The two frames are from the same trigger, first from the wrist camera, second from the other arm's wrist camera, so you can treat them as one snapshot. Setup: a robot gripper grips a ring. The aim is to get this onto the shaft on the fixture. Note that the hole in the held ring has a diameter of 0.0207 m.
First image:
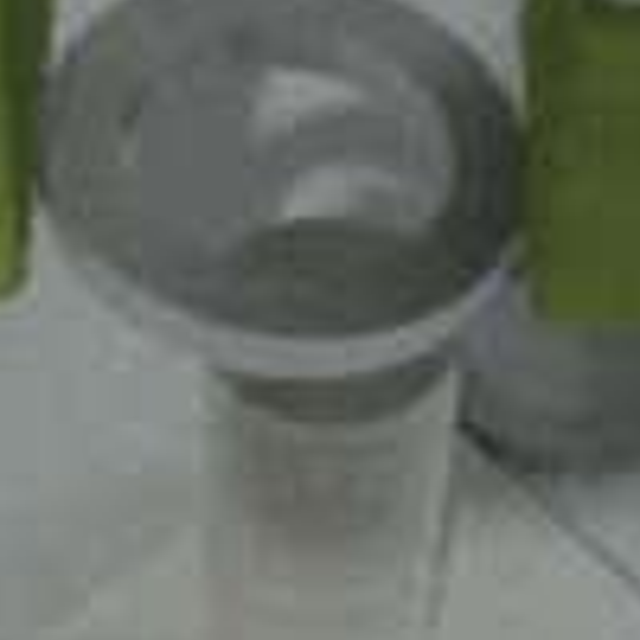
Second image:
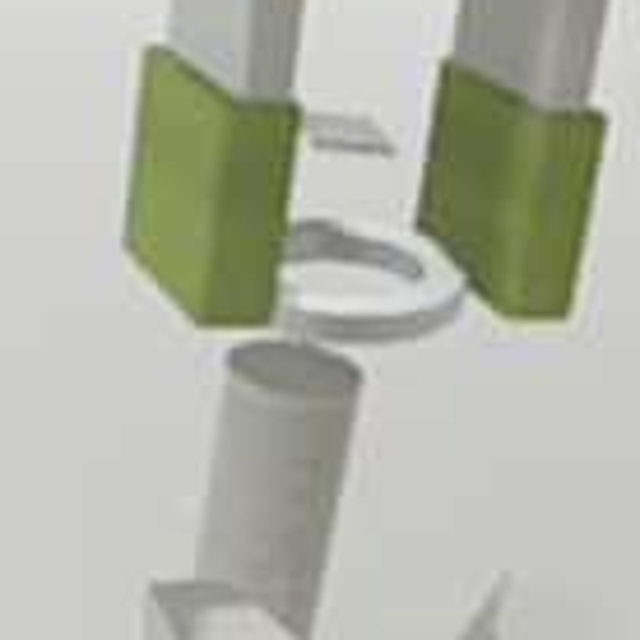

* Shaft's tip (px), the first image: (330, 318)
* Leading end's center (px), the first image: (281, 188)
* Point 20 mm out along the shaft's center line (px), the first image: (344, 105)
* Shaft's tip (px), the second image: (295, 367)
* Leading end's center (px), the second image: (339, 294)
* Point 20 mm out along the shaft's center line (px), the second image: (319, 216)
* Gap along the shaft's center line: 10.5 mm
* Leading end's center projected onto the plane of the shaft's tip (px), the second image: (326, 372)
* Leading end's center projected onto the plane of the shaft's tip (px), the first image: (277, 295)
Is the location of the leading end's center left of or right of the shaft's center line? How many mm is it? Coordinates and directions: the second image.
4.0 mm right
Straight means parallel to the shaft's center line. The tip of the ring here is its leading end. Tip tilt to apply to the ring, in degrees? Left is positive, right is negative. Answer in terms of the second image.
+5°
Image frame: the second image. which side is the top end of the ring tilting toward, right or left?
left
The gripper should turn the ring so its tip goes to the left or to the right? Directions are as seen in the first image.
So the tip goes to the right.
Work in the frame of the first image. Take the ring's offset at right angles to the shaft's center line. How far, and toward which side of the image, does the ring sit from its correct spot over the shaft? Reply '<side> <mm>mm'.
left 3.6mm
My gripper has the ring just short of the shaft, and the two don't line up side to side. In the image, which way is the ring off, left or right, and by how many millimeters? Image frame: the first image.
Left, 3.6 mm
